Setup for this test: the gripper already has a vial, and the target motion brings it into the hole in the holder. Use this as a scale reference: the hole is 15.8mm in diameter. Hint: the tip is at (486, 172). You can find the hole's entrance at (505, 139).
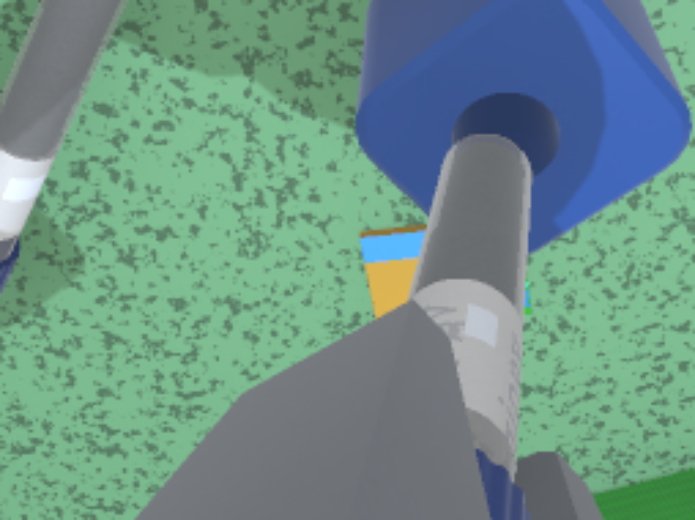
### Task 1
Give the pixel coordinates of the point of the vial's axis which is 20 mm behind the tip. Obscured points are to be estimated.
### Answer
(476, 240)
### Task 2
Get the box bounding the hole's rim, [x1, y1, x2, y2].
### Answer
[451, 92, 560, 184]
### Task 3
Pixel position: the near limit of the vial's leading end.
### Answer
(483, 135)
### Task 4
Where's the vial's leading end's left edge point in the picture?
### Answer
(447, 175)
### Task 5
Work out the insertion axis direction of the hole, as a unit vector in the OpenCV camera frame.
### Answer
[0.00, -0.49, 0.87]
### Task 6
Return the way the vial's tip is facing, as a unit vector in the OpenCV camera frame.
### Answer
[0.12, -0.33, 0.93]
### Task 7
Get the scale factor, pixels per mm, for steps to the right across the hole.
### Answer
6.9
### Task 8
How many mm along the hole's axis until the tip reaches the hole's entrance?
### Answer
8.8 mm
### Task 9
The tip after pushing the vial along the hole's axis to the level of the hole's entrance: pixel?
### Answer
(483, 138)
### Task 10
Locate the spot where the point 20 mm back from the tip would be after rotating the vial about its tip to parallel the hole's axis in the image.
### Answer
(496, 265)
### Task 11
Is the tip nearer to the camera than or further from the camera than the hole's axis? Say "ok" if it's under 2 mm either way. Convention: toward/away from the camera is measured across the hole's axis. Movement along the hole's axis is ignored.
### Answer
ok
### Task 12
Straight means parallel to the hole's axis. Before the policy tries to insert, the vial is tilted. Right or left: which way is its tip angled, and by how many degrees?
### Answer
Right, 5.8 degrees
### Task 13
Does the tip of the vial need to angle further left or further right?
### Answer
Further left
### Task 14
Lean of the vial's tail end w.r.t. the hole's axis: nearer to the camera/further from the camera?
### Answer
nearer
